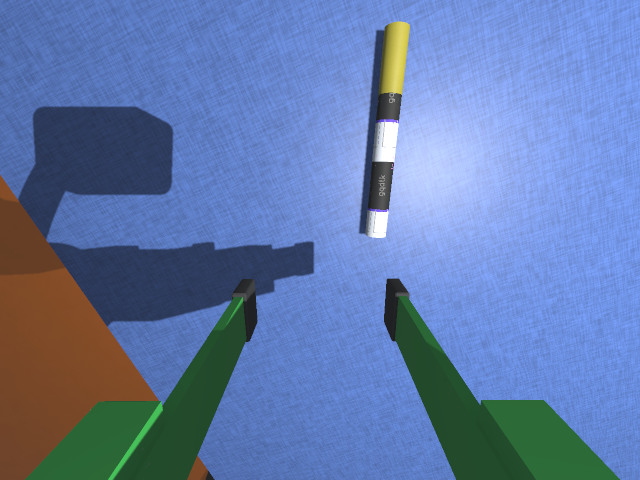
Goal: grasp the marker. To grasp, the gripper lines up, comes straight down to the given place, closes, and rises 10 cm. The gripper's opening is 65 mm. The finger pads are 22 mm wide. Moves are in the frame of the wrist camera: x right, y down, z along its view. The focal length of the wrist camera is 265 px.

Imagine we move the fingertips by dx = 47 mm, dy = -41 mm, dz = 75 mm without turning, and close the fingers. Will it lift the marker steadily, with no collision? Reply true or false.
true

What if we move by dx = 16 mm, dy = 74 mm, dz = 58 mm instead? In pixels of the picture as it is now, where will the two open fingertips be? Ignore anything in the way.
(297, 385) and (386, 385)

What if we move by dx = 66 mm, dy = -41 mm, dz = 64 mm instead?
(365, 226) and (452, 226)
